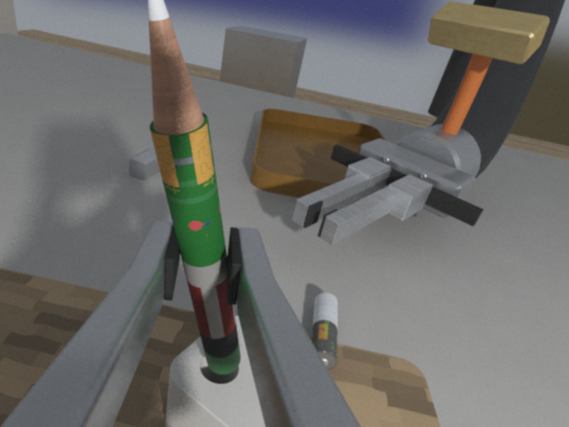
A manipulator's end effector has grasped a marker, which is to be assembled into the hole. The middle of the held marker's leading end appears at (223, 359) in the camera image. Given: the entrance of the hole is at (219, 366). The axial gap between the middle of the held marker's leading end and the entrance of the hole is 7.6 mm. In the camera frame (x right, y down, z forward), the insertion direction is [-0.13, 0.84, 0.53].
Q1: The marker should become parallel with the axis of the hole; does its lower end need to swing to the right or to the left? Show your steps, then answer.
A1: Lower end at (223, 359)
50 mm back along its center line: (208, 275)
If it were straight, that would be at (242, 262)
The difference has a component of 30.9 px to the left
At about 3.04 px/mm, that's 30.9 / 3.04 = 10.2 mm
Its tail end leans asin(10.2 / 50) = 12° that way, so its lower end points to the right
Final answer: Left
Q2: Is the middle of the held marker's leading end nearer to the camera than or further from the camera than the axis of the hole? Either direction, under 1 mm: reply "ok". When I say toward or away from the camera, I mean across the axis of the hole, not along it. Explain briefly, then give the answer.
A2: Lower end at (223, 359), hole at (219, 366)
Gap along the axis ≈ 7.6 mm
Pushed straight in, it lands at (221, 371)
Its miss has a component of 4.4 px nearer to the camera
Scale that way ≈ 2.02 px/mm
Offset = 4.4 / 2.02 = 2.2 mm
Final answer: Nearer
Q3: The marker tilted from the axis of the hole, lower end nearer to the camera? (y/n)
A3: No
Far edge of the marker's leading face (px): (225, 346)
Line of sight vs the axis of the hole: 38°
